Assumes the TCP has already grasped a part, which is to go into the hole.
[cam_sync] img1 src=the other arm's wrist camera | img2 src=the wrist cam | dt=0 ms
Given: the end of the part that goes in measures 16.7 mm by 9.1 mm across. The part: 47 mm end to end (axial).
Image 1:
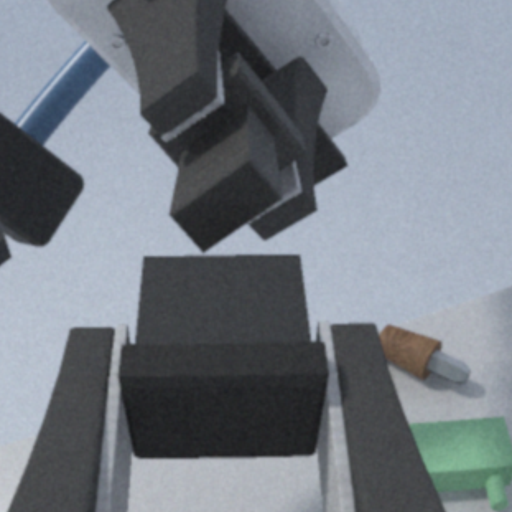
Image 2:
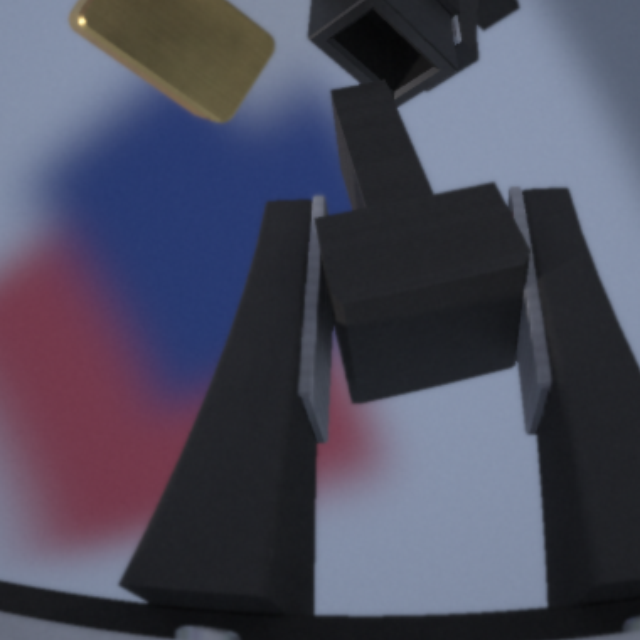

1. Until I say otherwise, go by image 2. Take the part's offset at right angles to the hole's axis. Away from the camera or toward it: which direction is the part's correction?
Toward the camera.

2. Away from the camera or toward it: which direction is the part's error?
Away from the camera.

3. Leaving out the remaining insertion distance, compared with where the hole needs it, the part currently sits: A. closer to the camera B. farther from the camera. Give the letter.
B

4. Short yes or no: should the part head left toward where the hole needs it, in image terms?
No

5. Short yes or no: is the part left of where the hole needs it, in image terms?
Yes

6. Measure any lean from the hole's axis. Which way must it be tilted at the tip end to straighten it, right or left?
right

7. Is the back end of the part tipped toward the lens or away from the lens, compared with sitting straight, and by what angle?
Toward the lens, 8°

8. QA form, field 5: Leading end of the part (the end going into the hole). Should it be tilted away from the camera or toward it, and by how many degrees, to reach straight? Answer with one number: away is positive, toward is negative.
-8°

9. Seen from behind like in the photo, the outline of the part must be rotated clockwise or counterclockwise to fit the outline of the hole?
counterclockwise

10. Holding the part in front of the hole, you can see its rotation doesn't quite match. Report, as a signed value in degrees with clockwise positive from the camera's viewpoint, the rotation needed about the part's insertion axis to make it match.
-37 degrees
